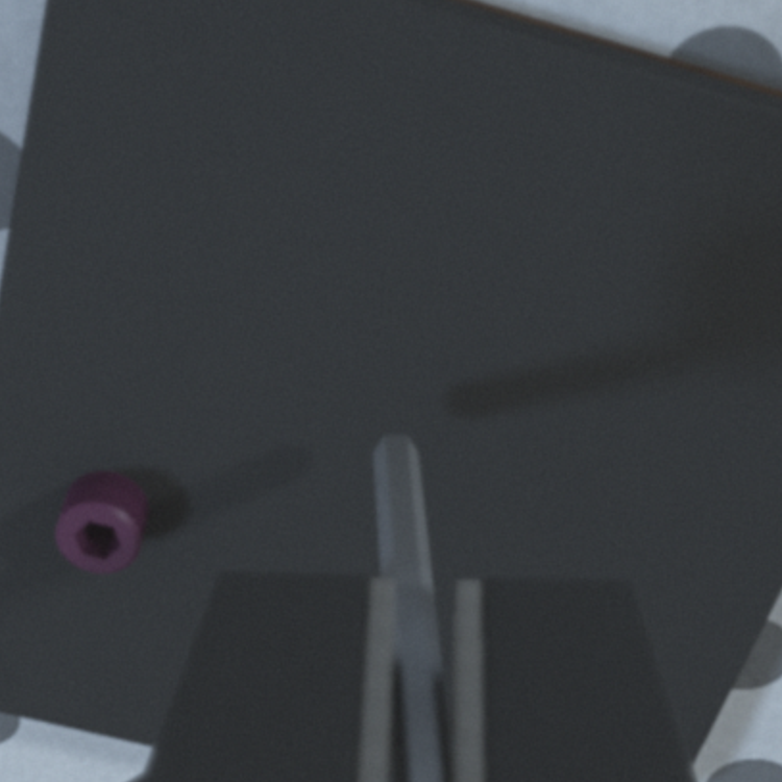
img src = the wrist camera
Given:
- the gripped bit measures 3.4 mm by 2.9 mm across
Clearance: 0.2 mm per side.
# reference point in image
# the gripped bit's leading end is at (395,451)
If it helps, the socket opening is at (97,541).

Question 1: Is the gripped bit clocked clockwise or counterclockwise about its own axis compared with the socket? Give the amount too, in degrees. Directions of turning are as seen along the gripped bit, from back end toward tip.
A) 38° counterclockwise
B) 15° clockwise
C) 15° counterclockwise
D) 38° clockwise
C

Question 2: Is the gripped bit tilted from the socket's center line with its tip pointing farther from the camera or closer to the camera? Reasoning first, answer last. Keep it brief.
Tip at (395,451)
30 mm back along its center line: (413,654)
If it were straight, that would be at (383,701)
The difference has a component of 48.5 px closer to the camera
At about 12.67 px/mm, that's 48.5 / 12.67 = 3.8 mm
Its back end leans asin(3.8 / 30) = 7° that way, so its tip points farther from the camera
Final answer: farther

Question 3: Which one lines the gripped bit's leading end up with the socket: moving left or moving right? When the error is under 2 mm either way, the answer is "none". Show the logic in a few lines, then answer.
Tip at (395,451), socket at (97,541)
Gap along the axis ≈ 1.4 mm
Pushed straight in, it lands at (396,442)
Its miss has a component of 278.2 px right
Scale that way ≈ 12.94 px/mm
Offset = 278.2 / 12.94 = 21.5 mm
Final answer: left

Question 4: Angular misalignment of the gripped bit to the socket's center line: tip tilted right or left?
left

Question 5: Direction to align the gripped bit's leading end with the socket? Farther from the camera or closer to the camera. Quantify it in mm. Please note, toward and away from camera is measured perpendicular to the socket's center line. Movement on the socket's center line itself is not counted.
farther, 13.7 mm

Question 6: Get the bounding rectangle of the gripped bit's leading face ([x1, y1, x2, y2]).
[374, 433, 416, 469]

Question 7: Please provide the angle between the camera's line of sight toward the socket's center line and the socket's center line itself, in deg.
35°

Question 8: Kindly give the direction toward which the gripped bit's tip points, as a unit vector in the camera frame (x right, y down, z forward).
[-0.04, -0.53, 0.85]
